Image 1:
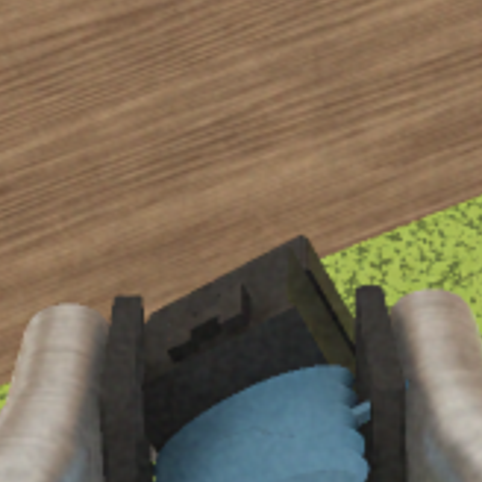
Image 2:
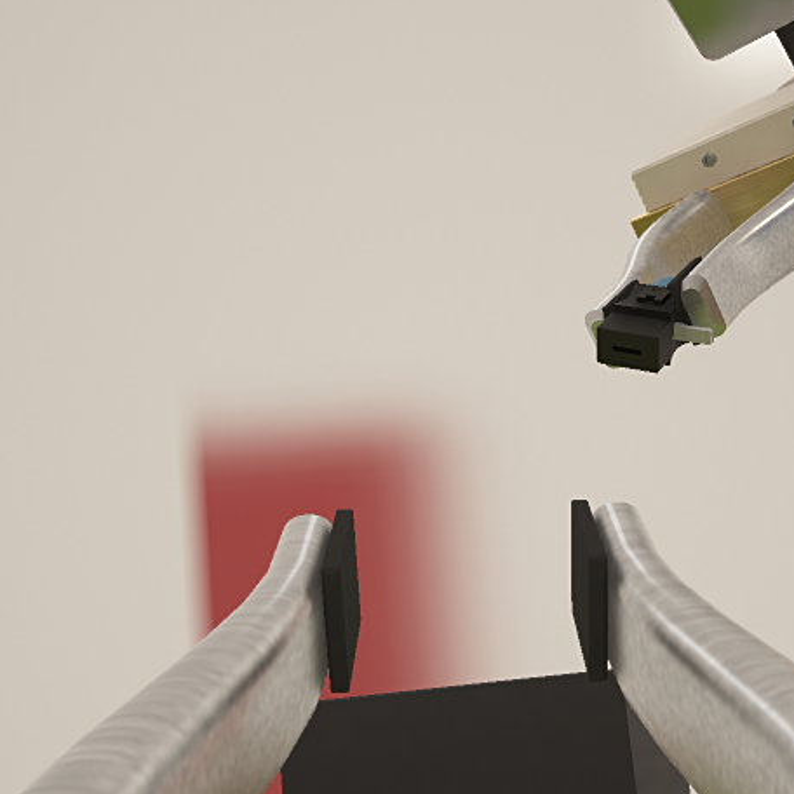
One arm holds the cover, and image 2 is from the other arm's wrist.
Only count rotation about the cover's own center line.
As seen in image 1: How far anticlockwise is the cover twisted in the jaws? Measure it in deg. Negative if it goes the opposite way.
27
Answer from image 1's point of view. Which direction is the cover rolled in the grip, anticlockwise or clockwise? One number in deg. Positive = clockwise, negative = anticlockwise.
-27
